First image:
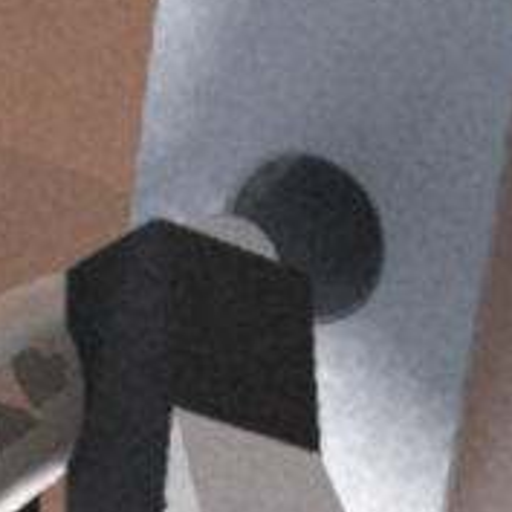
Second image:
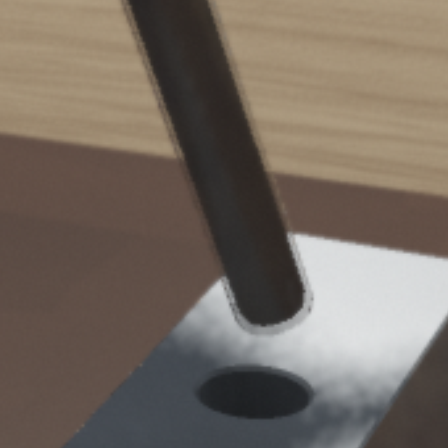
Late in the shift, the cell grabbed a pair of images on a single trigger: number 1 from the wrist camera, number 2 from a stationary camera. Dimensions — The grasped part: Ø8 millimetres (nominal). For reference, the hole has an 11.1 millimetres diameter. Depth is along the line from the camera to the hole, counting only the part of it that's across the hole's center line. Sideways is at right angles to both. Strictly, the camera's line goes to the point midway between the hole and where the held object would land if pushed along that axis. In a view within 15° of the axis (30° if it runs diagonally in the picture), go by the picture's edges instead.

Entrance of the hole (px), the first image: (302,238)
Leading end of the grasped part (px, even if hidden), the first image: (221,274)
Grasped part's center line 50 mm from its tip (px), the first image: (44,374)
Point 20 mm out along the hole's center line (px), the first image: (161,321)
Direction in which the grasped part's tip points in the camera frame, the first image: [0.22, 0.02, 0.97]
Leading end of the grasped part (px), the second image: (276,314)
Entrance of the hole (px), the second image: (253,391)
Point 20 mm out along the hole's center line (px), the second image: (263,205)
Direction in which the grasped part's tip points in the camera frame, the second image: [0.33, 0.80, 0.50]
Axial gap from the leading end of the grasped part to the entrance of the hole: 8.5 mm
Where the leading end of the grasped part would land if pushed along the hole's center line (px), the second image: (272,391)
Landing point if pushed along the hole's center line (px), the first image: (278,241)
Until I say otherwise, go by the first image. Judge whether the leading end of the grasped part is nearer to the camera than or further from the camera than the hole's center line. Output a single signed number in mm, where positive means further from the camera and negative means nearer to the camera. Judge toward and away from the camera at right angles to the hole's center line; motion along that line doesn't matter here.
1.7
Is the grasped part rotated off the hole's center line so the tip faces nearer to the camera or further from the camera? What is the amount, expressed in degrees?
Further, 21°
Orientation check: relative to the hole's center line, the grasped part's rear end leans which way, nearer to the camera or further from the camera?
Nearer
